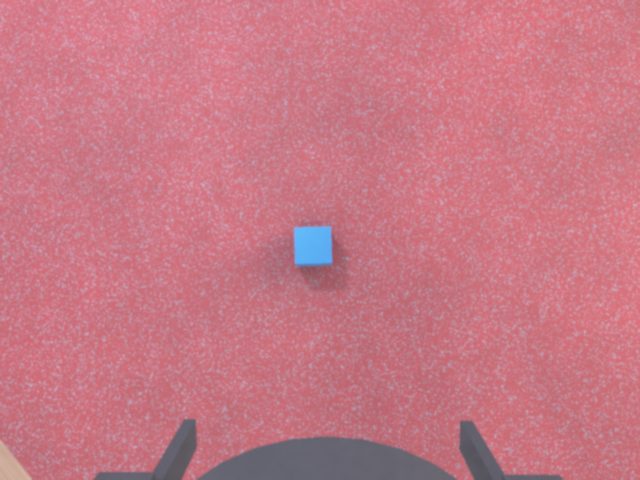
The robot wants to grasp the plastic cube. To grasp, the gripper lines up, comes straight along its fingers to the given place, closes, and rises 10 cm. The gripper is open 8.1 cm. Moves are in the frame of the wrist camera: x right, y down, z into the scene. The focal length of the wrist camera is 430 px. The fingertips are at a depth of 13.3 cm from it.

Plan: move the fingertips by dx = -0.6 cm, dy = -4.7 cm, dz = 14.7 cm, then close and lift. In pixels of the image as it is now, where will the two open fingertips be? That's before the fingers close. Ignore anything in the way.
(252, 258) and (377, 258)

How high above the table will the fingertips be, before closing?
1.4 cm

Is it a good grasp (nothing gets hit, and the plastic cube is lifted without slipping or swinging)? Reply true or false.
true

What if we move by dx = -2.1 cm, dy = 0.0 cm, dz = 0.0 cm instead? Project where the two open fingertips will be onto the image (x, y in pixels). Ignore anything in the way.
(128, 431) and (389, 433)

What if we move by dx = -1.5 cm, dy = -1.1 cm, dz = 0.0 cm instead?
(150, 396) and (411, 397)

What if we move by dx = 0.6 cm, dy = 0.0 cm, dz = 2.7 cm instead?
(234, 400) and (452, 400)

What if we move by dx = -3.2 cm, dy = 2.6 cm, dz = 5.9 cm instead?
(163, 431) and (344, 432)

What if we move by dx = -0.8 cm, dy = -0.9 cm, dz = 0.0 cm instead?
(170, 403) and (431, 404)

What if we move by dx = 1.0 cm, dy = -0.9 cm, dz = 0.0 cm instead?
(227, 401) and (489, 402)

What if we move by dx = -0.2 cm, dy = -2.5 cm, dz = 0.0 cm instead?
(191, 351) and (452, 352)

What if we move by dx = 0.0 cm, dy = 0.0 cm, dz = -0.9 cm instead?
(188, 444) and (468, 446)
